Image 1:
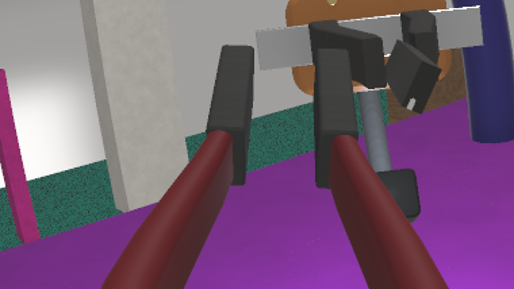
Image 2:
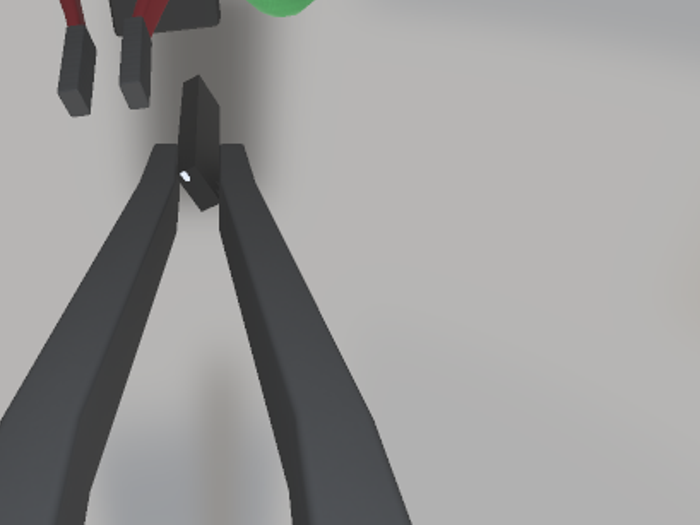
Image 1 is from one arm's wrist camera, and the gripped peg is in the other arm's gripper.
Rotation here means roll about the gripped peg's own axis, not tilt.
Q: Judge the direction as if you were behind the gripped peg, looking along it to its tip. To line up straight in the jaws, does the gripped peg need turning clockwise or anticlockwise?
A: Clockwise
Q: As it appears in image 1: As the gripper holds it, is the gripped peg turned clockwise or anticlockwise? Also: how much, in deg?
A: Clockwise, 29.9°
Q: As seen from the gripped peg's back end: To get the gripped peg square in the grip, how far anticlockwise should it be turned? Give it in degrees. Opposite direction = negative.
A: -29.9
